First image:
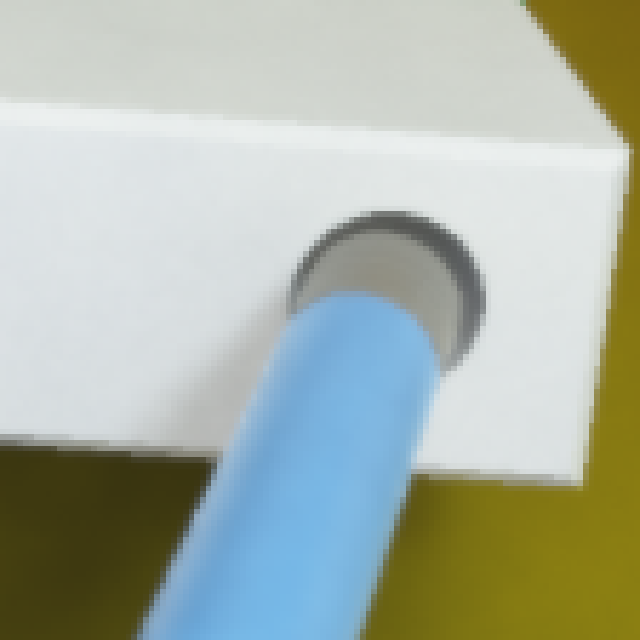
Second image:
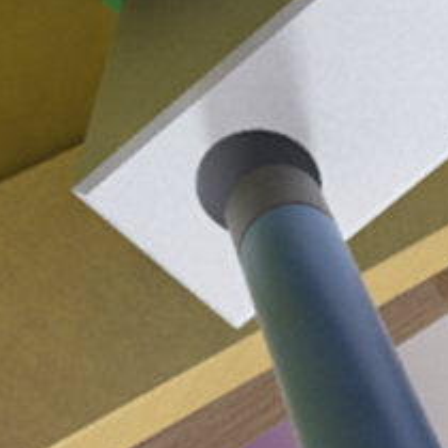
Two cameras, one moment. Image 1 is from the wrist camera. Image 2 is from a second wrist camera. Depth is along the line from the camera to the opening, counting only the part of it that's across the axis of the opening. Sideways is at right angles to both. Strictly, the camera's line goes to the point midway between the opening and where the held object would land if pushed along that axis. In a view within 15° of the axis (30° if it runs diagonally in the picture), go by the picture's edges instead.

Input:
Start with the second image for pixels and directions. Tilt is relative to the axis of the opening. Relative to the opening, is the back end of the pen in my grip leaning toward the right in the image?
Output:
Yes
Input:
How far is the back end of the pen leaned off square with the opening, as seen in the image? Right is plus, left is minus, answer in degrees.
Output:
9°
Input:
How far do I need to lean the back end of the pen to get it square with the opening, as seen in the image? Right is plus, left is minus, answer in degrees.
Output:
-9°
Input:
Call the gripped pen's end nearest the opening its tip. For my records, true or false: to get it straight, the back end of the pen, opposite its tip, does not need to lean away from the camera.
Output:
False
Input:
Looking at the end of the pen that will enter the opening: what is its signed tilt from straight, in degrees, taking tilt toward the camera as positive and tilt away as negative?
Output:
-13°
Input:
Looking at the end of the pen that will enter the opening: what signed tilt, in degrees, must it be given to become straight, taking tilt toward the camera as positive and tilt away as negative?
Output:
13°
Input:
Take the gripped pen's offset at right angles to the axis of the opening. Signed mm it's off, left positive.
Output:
-2.0 mm
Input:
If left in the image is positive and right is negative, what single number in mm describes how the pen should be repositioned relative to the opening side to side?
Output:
+2.0 mm
